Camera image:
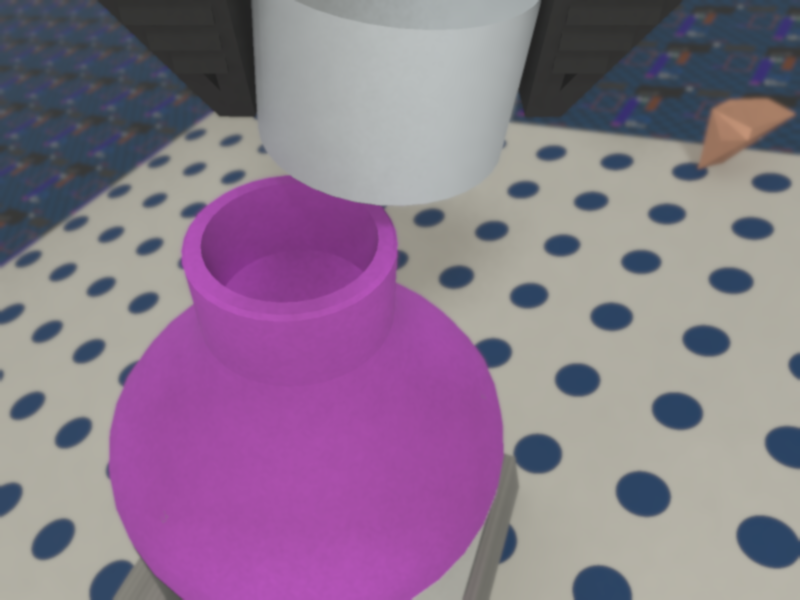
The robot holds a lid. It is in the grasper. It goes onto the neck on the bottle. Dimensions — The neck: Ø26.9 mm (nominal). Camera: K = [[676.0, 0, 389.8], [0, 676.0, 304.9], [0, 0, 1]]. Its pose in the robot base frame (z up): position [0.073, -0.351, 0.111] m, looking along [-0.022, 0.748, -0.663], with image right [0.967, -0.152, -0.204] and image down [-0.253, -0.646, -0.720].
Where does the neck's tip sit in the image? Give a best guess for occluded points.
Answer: x=290, y=237
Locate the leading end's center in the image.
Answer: x=381, y=129
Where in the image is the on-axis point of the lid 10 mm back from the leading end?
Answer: x=389, y=58
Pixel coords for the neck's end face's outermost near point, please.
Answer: x=288, y=314
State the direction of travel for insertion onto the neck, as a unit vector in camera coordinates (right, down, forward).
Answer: [-0.03, 0.67, 0.74]
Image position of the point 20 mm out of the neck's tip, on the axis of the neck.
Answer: x=274, y=92
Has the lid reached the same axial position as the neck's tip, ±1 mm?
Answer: No
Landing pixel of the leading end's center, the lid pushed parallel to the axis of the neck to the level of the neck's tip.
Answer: x=380, y=169
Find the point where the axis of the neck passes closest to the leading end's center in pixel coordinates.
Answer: x=285, y=196
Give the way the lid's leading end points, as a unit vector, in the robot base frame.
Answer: [-0.28, 0.13, -0.95]
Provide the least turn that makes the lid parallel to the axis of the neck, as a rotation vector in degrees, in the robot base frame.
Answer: [-1, -4, 0]
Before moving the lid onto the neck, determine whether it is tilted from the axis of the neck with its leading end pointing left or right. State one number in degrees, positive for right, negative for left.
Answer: -4
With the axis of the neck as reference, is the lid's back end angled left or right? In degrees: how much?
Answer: 4 deg right
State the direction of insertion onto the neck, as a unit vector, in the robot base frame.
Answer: [-0.21, 0.12, -0.97]
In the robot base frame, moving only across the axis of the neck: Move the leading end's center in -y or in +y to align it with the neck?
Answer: -y
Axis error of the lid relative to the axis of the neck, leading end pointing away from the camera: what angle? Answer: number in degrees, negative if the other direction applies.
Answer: 0
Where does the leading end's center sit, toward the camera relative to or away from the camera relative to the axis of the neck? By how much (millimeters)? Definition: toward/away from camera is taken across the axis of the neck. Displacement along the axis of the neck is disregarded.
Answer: 13.6 mm away
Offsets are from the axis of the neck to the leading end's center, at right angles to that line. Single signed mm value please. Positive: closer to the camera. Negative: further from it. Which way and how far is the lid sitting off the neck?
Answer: -13.6
